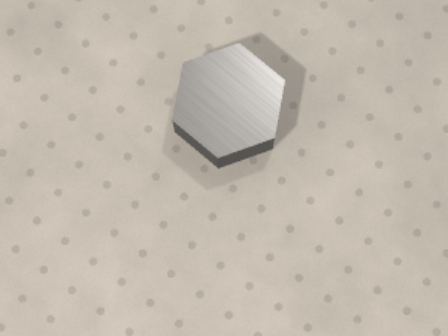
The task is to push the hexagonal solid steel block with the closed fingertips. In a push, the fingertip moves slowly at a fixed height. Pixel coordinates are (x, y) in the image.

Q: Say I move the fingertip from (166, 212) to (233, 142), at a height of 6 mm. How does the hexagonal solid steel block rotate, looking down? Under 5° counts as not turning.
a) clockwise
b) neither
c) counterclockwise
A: c
